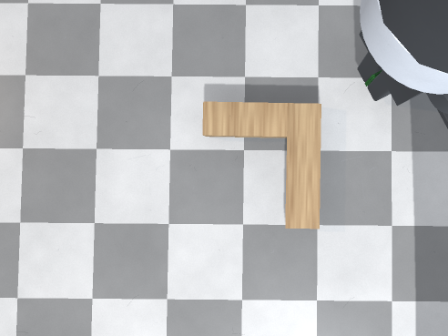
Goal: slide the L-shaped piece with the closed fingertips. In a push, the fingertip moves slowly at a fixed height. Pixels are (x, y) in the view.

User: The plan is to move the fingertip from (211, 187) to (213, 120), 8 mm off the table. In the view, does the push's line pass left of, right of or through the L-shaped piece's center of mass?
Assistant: Left of it

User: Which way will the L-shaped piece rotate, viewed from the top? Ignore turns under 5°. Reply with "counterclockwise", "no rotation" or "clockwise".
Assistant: clockwise
